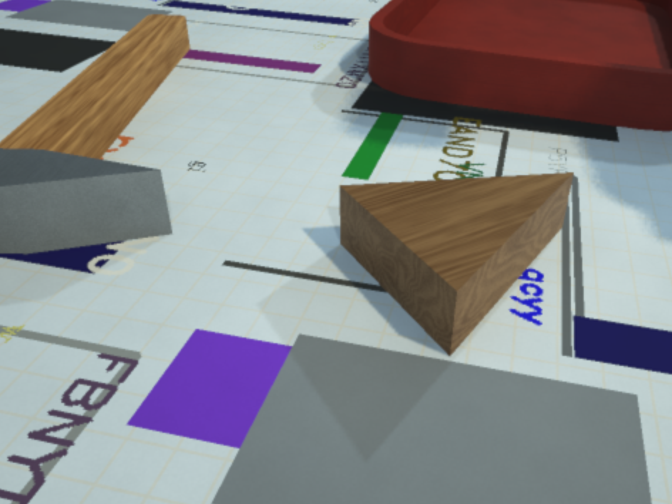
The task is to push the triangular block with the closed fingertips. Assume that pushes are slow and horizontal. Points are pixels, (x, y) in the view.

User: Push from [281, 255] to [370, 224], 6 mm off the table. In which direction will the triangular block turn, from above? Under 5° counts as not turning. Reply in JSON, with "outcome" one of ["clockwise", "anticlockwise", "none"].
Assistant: {"outcome": "clockwise"}

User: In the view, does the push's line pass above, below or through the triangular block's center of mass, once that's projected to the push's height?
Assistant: Above it

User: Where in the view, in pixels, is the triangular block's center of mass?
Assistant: [456, 240]
